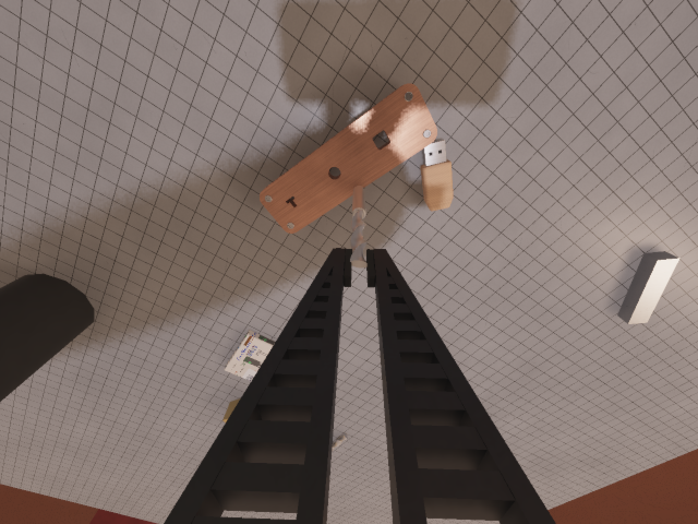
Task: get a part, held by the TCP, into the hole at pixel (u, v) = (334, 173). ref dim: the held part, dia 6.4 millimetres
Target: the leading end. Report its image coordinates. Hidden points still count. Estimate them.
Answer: [358, 190]
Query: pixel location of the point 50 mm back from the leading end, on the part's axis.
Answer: [359, 229]
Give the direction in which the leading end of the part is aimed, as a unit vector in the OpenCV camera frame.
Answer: [0.03, -0.53, 0.85]
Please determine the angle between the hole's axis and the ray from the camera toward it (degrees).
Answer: 13°
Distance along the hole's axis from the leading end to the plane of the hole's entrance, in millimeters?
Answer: Hard to tell from nearly end-on: about 0 to 10 mm. A look from the side would settle it.
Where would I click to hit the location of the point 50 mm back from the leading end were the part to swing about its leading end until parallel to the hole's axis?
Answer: [360, 224]
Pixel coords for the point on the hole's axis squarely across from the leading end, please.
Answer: [334, 173]
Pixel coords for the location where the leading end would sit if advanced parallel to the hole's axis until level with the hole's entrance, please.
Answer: [358, 190]
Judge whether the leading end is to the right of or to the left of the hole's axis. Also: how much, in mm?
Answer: right, 14 mm
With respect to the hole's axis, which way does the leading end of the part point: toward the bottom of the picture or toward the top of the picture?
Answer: up
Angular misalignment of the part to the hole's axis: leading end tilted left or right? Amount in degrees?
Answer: right, 1°
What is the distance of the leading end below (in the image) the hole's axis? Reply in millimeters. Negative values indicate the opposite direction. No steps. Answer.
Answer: +9
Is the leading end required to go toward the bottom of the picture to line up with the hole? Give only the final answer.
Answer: no
